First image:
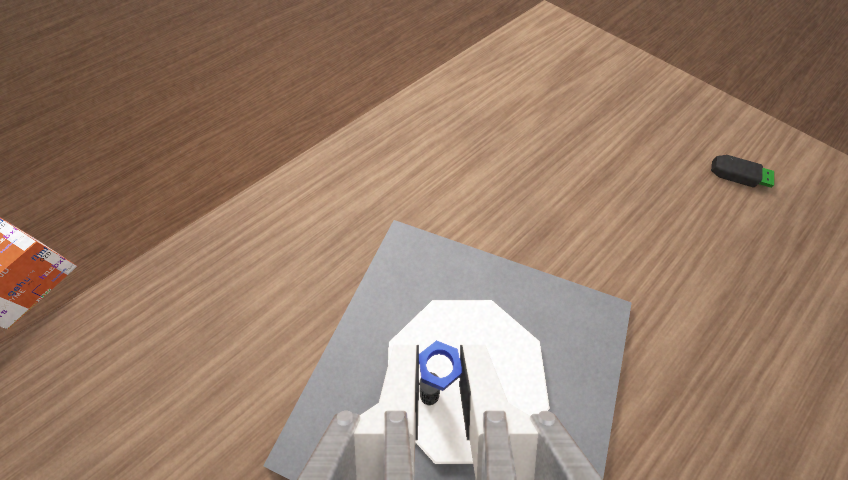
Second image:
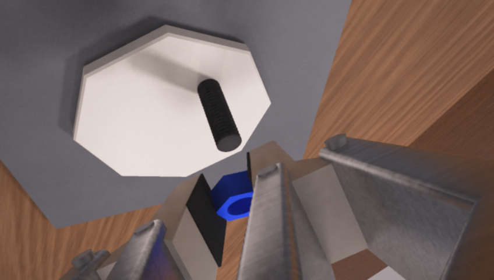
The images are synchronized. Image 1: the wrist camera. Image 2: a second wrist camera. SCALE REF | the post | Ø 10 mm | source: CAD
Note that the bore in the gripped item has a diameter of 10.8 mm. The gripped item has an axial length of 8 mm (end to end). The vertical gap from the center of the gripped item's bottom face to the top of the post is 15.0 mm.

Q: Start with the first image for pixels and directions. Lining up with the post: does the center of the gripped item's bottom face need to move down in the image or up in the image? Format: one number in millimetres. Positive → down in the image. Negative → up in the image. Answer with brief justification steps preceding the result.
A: Leading end at (439, 367), post at (430, 383)
Gap along the axis ≈ 15.0 mm
Pushed straight on, it lands at (438, 375)
Its miss has a component of 7.5 px up in the image
Scale that way ≈ 2.36 px/mm
Offset = 7.5 / 2.36 = 3.2 mm
Final answer: +3.2
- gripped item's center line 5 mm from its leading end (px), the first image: (439, 365)
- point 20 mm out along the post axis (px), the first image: (430, 373)
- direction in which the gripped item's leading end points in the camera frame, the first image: [0.00, 0.50, 0.87]
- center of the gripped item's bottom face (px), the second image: (235, 185)
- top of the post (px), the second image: (229, 144)
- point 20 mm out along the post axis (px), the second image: (246, 189)
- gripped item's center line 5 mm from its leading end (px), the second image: (239, 197)
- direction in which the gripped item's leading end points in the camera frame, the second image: [-0.30, -0.74, 0.60]
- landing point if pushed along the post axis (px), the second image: (223, 152)
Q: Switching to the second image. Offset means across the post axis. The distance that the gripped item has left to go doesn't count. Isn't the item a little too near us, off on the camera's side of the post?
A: No
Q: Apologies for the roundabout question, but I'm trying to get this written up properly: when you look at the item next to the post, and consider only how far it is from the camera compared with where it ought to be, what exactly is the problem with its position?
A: It's too far from the camera
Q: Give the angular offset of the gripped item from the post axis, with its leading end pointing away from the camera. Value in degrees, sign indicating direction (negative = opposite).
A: 0
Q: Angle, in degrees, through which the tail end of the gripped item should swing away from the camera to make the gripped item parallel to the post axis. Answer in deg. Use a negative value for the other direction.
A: 0
